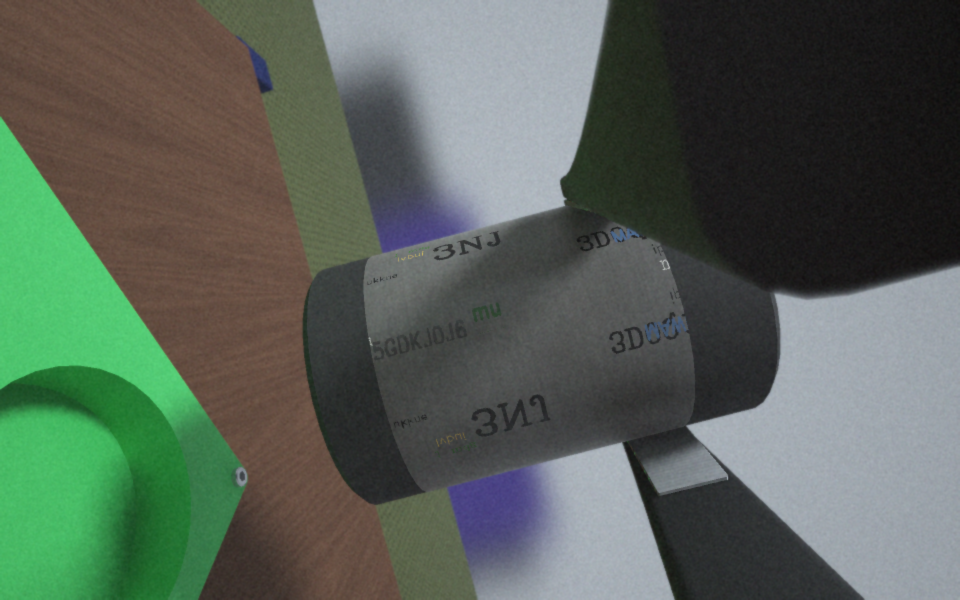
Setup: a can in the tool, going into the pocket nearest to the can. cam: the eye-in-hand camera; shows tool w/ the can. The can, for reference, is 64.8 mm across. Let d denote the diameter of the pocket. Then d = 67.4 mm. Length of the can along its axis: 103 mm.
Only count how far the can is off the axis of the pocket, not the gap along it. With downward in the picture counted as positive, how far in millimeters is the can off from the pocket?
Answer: -13 mm
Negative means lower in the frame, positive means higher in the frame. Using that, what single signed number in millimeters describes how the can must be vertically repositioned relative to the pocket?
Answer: -13 mm
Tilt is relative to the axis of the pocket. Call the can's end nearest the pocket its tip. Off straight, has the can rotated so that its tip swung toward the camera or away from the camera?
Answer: Toward the camera
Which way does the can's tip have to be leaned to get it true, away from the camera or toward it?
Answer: Away
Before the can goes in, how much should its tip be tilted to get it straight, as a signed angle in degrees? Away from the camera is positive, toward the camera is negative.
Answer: +2.8°
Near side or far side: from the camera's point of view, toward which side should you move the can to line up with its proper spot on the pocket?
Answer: Near side
